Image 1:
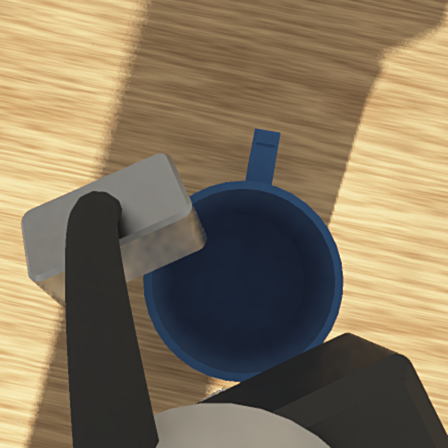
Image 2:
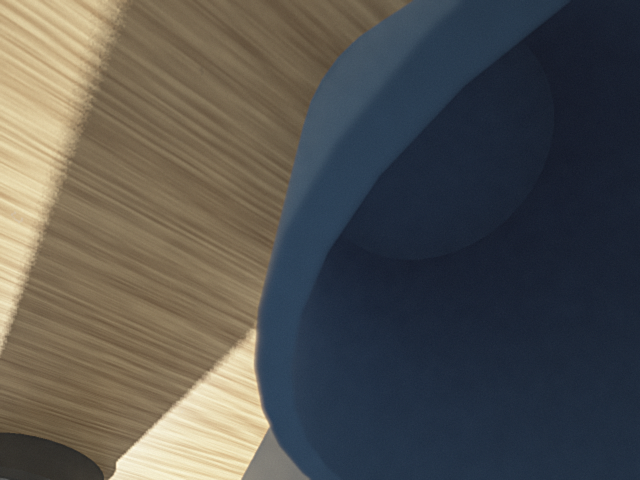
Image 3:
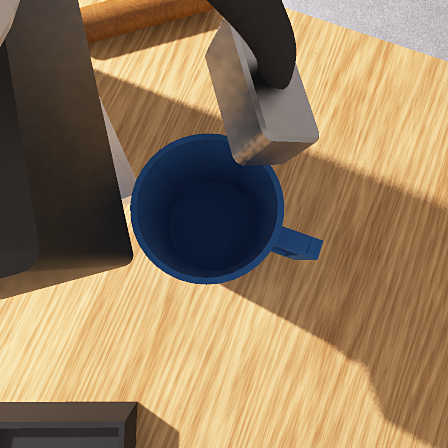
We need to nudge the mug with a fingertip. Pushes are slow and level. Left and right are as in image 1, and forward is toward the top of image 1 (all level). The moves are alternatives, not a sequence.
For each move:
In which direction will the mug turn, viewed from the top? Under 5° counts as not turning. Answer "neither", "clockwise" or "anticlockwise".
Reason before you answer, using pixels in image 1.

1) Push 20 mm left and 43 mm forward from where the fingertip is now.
Center of mass: (241, 268)
Path: (221, 392) to (186, 314)
Looking along the push, its line passes 38 mm left of the center of mass.
Pushing on the left turns it clockwise.
Answer: clockwise

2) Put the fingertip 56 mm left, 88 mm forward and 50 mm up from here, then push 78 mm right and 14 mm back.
Center of mass: (241, 268)
Path: (101, 224) to (267, 254)
Looking along the push, its line passes 8 mm left of the center of mass.
Pushing on the left turns it clockwise.
Answer: clockwise

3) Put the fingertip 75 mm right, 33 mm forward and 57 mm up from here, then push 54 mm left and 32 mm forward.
Center of mass: (241, 268)
Path: (389, 345) to (267, 274)
Looking along the push, its line passes 2 mm right of the center of mass.
That leaves almost no lever to turn it.
Answer: neither

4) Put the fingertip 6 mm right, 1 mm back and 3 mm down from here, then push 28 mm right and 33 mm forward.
Center of mass: (241, 268)
Path: (232, 392) to (280, 333)
Looking along the push, its line passes 41 mm right of the center of mass.
Pushing on the right turns it counterclockwise.
Answer: anticlockwise

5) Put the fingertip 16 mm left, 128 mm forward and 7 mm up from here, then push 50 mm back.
Center of mass: (241, 268)
Path: (193, 163) to (192, 251)
Looking along the push, its line passes 27 mm right of the center of mass.
Pushing on the right turns it counterclockwise.
Answer: anticlockwise

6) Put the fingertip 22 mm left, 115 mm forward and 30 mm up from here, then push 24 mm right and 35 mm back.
Center of mass: (241, 268)
Path: (178, 177) to (223, 244)
Looking along the push, its line passes 1 mm right of the center of mass.
That leaves almost no lever to turn it.
Answer: neither
